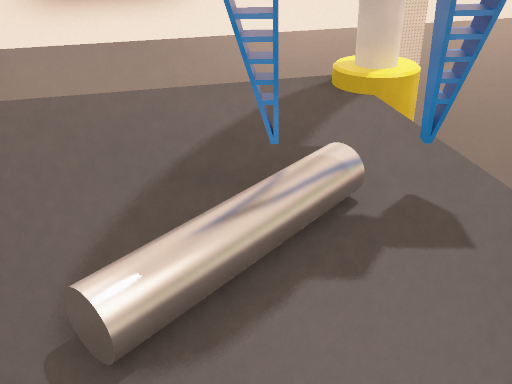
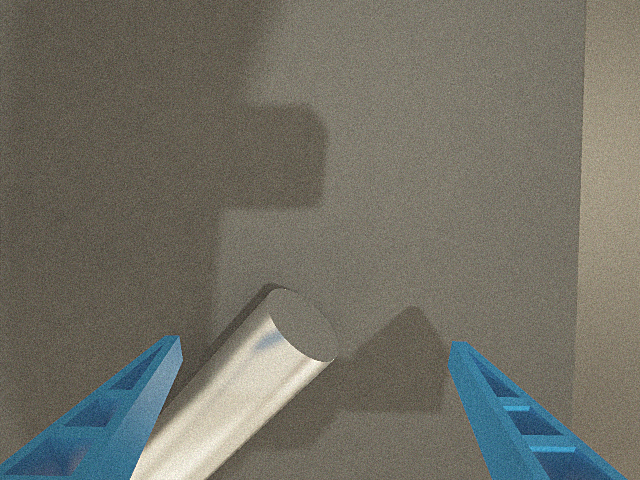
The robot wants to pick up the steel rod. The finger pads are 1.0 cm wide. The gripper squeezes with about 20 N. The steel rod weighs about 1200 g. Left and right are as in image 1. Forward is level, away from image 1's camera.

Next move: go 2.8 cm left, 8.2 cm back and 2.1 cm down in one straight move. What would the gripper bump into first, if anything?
The steel rod
